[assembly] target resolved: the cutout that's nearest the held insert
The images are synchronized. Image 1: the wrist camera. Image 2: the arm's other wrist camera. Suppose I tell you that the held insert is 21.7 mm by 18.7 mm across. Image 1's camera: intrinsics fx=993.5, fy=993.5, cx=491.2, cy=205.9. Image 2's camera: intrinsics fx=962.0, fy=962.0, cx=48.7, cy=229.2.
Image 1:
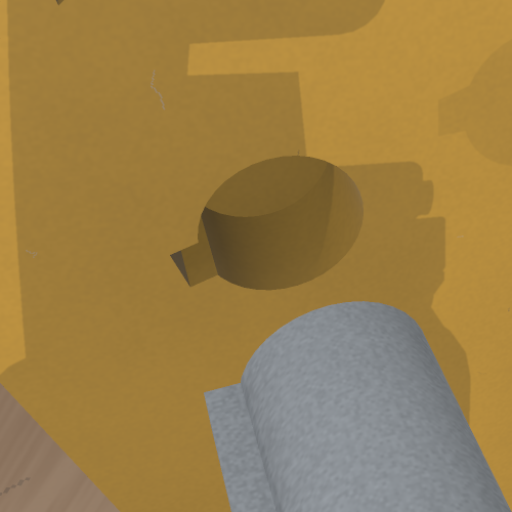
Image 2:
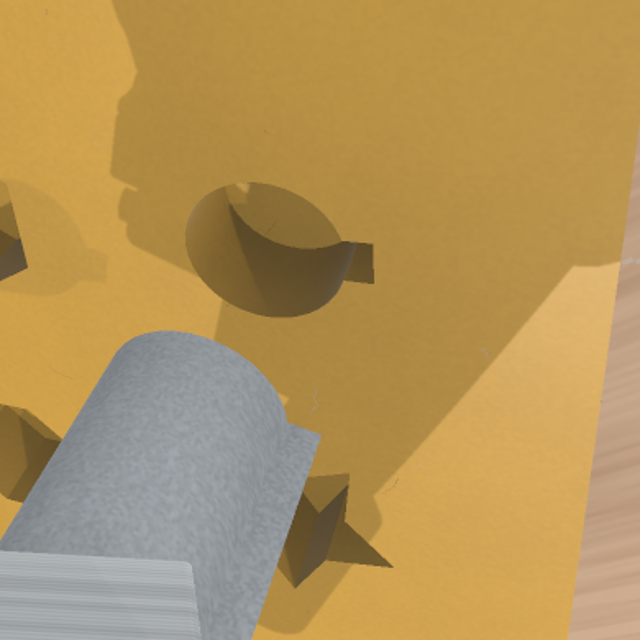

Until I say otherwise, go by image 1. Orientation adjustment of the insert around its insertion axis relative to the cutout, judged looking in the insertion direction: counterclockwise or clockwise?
counterclockwise

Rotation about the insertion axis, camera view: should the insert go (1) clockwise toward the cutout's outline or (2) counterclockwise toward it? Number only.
2

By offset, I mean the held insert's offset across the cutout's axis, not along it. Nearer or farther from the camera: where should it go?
farther
